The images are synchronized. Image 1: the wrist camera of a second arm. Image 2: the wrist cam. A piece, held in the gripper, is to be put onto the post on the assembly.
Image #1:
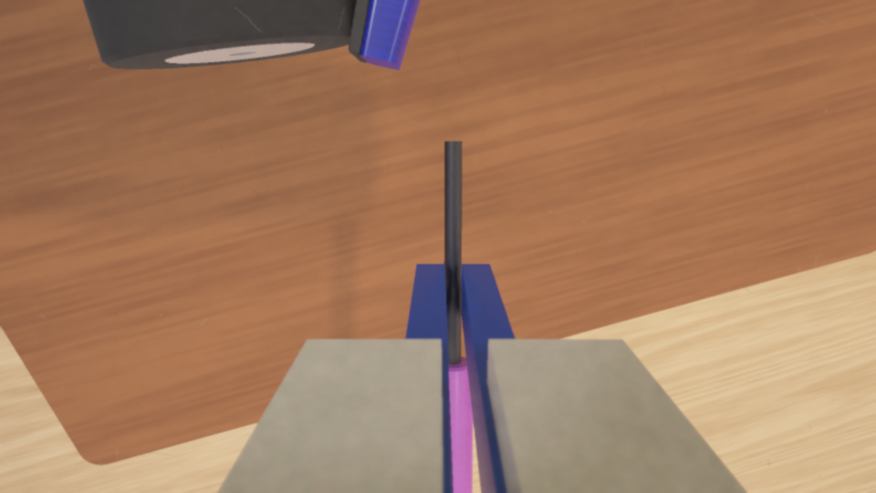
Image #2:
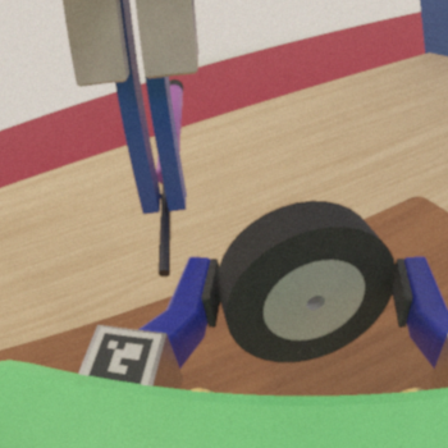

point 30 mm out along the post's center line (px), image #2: [164, 353]
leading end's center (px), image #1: [242, 53]
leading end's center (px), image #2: [298, 271]
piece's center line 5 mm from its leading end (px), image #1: [236, 26]
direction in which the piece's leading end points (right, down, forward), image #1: [0.12, 0.94, 0.31]
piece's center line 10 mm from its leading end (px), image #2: [310, 293]
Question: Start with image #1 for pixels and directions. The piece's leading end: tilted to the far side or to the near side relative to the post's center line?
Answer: far side
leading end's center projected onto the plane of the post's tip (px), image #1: [246, 136]
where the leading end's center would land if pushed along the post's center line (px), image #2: [288, 232]
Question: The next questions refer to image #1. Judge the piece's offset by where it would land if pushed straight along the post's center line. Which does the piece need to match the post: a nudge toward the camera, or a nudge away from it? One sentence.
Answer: It needs a nudge away from the camera.
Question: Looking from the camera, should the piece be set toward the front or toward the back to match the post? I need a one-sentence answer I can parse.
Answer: It should be set toward the back.
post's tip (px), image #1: [453, 141]
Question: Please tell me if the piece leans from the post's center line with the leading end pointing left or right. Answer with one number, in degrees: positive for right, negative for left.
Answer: 9
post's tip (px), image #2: [164, 273]
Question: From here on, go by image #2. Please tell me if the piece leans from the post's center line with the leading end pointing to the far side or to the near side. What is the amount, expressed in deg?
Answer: far side, 12 degrees
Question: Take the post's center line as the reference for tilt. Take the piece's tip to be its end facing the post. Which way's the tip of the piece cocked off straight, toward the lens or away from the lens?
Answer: Away
